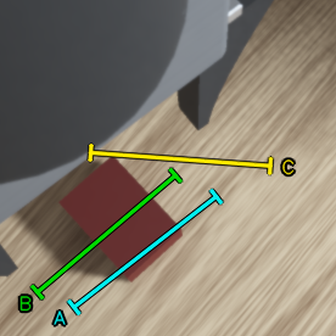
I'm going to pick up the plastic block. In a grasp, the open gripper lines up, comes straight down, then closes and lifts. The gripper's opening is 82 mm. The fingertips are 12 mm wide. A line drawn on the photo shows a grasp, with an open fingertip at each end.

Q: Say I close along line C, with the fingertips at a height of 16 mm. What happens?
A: A finger catches its edge, and pushes it aside.
